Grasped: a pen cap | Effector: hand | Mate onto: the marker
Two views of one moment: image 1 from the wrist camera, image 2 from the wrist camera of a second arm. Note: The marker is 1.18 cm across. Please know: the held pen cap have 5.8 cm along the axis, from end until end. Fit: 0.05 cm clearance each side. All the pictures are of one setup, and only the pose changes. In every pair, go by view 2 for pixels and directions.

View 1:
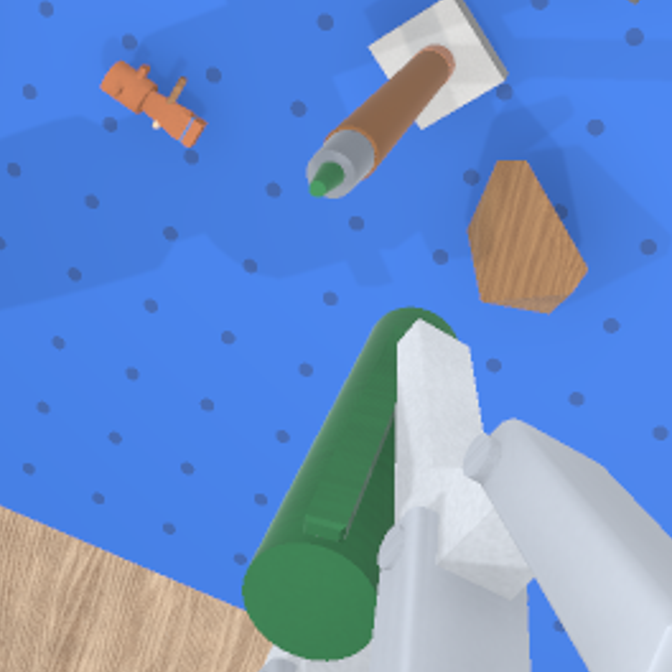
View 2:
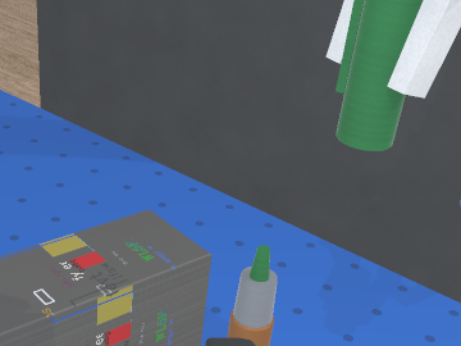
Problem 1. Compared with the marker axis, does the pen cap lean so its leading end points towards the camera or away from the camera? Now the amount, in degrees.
0°
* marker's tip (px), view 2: [264, 248]
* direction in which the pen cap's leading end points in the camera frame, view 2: [-0.09, 0.82, 0.57]

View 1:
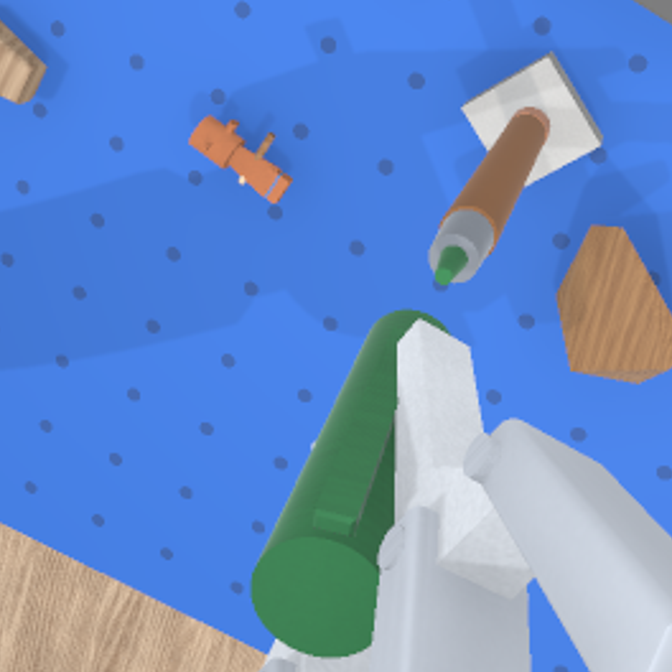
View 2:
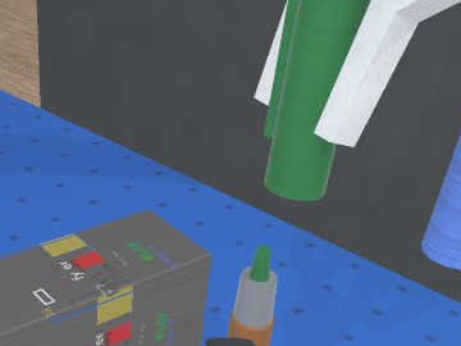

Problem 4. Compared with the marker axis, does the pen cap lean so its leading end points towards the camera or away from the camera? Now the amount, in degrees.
towards, 4°
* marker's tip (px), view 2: [264, 248]
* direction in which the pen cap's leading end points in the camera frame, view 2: [-0.13, 0.85, 0.51]

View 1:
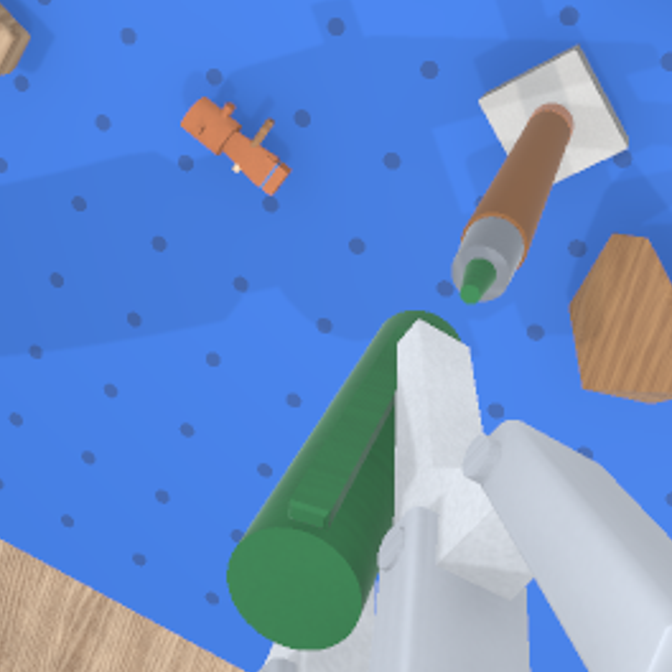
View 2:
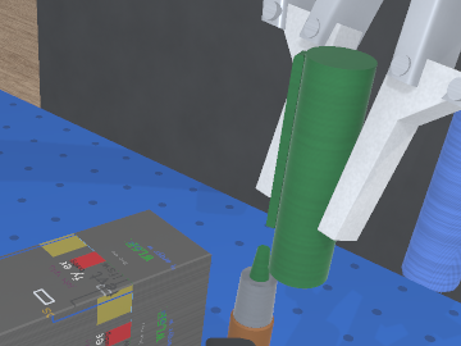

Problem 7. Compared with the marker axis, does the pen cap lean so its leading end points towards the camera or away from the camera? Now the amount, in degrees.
0°
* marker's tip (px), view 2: [264, 248]
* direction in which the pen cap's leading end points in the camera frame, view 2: [-0.09, 0.82, 0.57]

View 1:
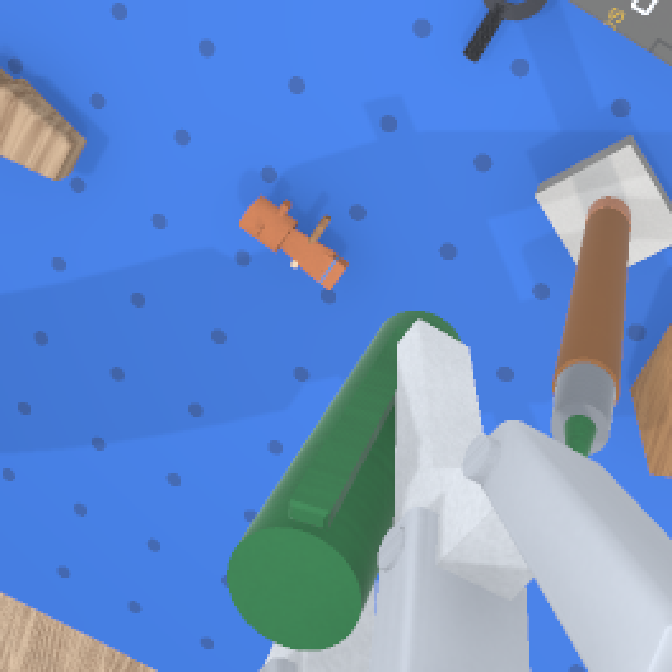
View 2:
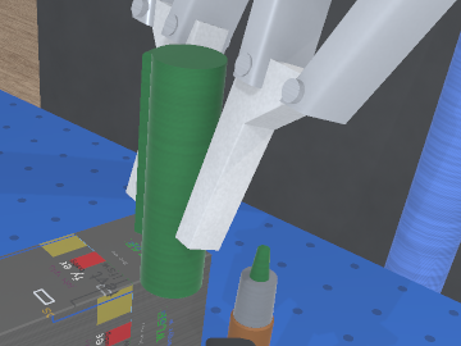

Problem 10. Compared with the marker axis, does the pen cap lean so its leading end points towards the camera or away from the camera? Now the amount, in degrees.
0°
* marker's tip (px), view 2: [264, 248]
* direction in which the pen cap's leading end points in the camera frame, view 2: [-0.09, 0.82, 0.57]
